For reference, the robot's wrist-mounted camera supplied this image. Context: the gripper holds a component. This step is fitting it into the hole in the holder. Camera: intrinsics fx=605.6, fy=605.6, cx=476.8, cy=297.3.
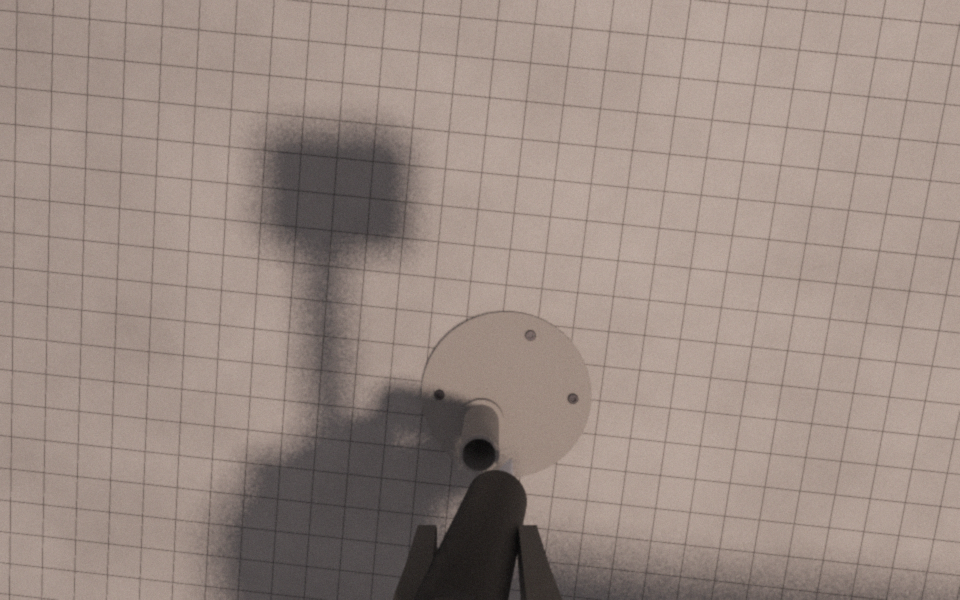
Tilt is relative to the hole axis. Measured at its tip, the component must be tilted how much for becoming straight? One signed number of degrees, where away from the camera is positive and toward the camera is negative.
-5°
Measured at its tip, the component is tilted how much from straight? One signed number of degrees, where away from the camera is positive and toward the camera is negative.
+5°
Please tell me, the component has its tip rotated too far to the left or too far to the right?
Too far to the right.
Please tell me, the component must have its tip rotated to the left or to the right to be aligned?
To the left.
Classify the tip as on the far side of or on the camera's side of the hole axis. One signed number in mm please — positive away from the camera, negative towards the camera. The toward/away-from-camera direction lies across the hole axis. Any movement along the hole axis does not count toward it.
1.2
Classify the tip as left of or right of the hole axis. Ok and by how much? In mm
right, 10.6 mm
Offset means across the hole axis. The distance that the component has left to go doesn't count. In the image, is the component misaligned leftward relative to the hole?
No
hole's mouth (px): [479, 454]
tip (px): [509, 461]
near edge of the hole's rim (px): [479, 438]
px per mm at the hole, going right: 2.9
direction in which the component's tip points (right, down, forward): [0.15, -0.03, 0.99]
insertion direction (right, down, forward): [0.03, -0.12, 0.99]
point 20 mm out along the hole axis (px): [477, 478]
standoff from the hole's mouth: 3.0 mm
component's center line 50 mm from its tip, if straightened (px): [514, 535]
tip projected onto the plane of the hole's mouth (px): [509, 458]
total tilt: 9 deg
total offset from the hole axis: 10.7 mm
